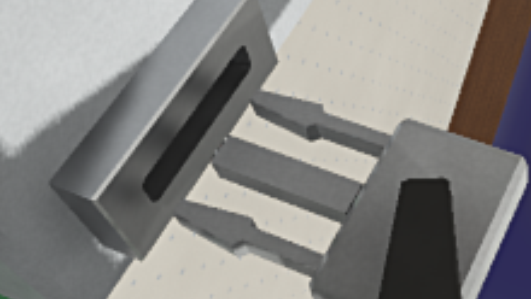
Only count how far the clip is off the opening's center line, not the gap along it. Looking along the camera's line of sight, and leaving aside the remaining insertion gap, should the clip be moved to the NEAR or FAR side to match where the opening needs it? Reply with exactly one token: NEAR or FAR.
NEAR
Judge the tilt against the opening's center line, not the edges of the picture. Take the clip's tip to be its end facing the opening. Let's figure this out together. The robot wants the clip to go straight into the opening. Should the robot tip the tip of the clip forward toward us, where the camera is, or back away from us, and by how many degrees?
Forward toward us, 2 degrees.
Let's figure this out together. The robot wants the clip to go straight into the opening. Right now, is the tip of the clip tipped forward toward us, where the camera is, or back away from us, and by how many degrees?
Back away from us, 2 degrees.
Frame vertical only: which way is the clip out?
Toward the bottom
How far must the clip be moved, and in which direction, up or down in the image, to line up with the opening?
3.6 mm up
